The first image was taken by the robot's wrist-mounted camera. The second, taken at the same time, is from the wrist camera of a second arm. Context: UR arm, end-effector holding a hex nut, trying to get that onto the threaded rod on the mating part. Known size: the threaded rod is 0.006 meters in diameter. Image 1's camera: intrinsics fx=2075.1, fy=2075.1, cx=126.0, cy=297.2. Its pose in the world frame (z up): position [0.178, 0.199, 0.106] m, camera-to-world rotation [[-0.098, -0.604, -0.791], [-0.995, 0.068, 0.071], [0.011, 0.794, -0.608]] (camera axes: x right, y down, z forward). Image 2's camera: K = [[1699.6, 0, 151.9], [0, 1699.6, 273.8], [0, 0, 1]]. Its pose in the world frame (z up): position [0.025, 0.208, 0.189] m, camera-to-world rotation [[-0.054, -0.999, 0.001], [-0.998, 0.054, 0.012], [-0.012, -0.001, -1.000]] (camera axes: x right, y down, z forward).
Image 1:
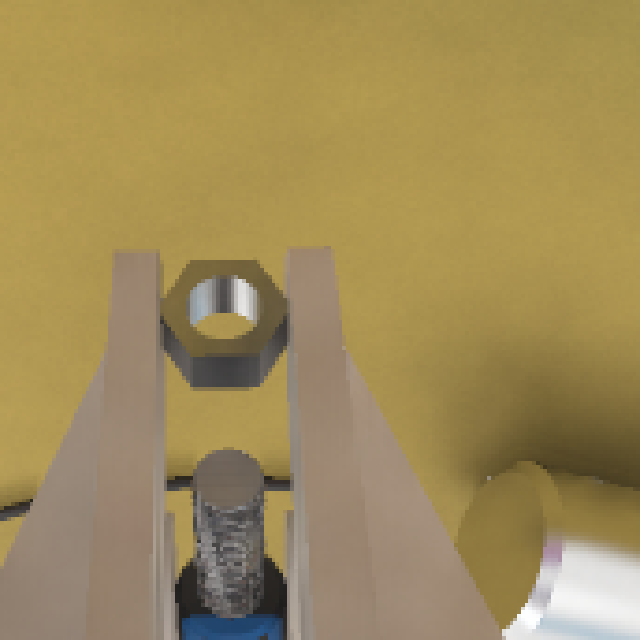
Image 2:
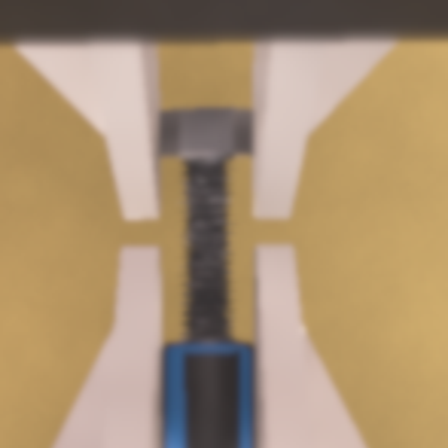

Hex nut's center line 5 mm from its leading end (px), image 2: [206, 111]
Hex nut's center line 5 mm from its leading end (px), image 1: [224, 307]
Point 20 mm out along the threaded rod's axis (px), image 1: [225, 337]
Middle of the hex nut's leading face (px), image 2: [206, 157]
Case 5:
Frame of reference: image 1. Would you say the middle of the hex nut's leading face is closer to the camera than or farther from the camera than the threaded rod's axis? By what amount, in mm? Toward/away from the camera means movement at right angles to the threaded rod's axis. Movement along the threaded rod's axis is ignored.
Farther, 13 mm
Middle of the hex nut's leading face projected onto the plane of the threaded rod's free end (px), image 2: [206, 158]
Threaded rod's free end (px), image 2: [206, 153]
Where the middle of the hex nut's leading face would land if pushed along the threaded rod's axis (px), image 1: [225, 343]
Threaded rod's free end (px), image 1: [228, 478]
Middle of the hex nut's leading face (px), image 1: [225, 342]
